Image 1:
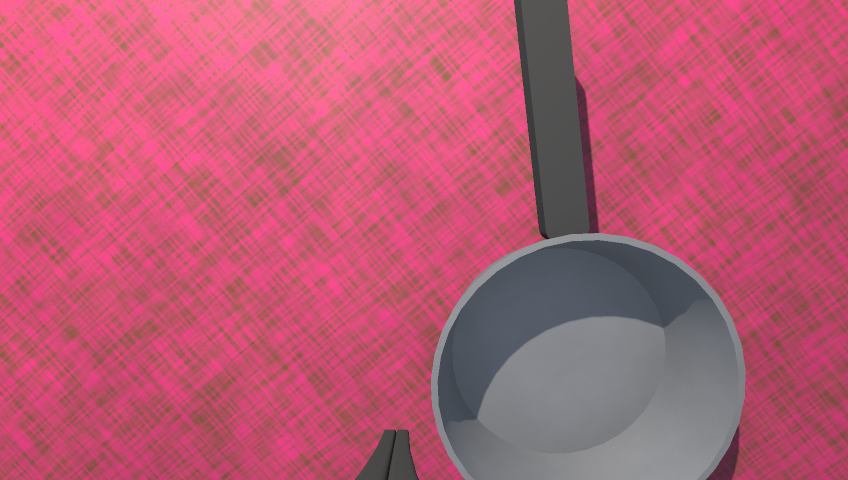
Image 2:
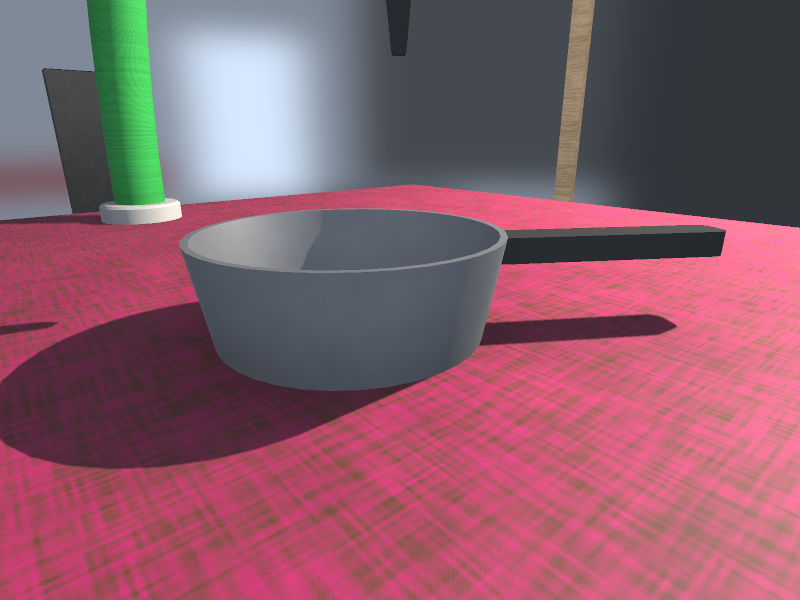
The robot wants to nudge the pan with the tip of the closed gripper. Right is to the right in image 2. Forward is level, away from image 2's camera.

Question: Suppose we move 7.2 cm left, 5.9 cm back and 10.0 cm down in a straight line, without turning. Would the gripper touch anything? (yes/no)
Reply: no
